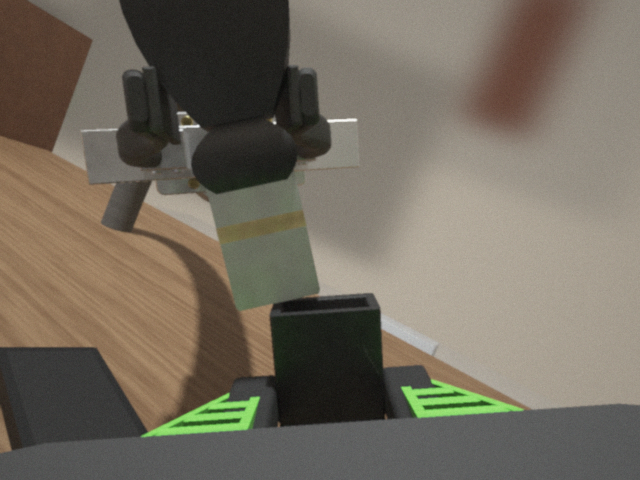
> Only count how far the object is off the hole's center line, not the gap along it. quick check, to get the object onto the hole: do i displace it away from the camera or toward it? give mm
toward the camera, 2.1 mm
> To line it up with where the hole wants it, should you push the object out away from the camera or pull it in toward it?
Pull in
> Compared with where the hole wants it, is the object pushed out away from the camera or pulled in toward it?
Pushed out
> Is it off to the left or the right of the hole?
left
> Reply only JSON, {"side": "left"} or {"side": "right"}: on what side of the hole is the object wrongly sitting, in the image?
{"side": "left"}
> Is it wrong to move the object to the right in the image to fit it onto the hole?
No
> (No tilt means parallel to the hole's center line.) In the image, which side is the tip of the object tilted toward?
Right
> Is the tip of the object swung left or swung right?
It's swung right.
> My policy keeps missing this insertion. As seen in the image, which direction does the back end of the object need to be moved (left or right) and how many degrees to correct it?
Right, 8 degrees
